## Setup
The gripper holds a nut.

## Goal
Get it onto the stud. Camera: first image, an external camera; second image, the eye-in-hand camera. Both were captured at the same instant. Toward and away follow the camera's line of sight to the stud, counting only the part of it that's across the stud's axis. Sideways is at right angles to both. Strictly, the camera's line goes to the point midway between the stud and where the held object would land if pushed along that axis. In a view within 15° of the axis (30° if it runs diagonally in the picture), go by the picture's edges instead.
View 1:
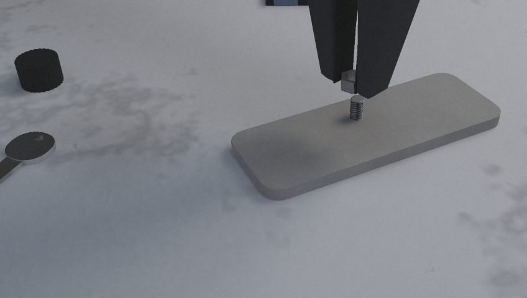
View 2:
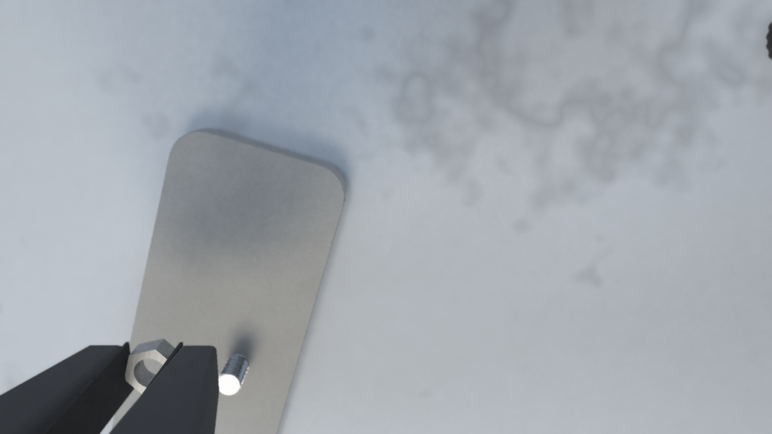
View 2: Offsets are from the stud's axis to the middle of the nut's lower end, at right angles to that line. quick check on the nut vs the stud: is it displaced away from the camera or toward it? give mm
toward the camera, 8.0 mm
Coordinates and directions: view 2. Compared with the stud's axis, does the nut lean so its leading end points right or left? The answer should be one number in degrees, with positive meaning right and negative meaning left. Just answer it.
0
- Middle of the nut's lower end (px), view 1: x=353, y=87
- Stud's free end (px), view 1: x=357, y=98
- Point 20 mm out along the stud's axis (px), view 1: x=360, y=57
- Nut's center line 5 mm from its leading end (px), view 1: x=353, y=76
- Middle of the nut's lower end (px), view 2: x=159, y=361
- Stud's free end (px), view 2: x=228, y=384
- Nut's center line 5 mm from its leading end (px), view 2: x=150, y=373
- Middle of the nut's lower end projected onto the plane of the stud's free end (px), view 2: x=184, y=327
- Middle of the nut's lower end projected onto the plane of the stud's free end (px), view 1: x=350, y=121
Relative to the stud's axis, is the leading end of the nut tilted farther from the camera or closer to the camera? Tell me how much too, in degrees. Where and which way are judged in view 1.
0°
